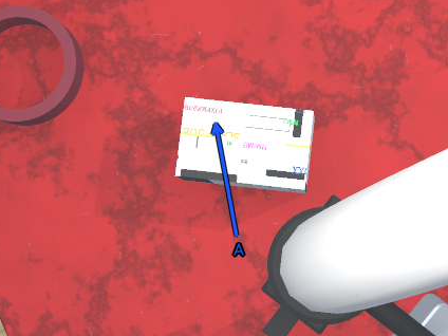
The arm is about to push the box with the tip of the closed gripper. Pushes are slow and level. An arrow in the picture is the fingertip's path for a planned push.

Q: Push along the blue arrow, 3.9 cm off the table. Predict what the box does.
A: It slides, and turns clockwise by about 40° (seen from above).
